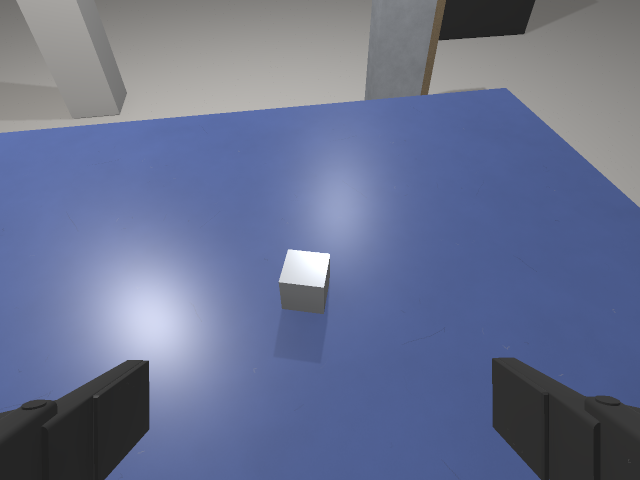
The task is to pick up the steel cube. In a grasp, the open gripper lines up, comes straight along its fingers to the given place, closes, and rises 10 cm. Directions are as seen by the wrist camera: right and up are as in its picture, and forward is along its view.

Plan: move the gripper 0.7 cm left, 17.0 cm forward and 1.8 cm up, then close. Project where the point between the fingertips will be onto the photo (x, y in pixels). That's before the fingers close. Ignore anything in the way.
[310, 281]

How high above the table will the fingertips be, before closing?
1.8 cm

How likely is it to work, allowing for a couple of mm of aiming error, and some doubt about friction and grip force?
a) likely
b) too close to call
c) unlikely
a

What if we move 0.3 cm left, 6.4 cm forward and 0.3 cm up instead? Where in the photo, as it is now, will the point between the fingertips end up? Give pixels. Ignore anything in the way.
[314, 336]

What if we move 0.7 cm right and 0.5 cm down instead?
[342, 410]

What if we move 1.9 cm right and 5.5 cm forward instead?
[362, 347]

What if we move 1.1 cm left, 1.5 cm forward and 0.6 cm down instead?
[290, 393]

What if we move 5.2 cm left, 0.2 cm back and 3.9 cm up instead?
[156, 270]

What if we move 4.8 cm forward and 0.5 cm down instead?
[320, 363]

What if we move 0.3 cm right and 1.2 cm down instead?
[331, 431]

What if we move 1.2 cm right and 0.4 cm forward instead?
[358, 389]
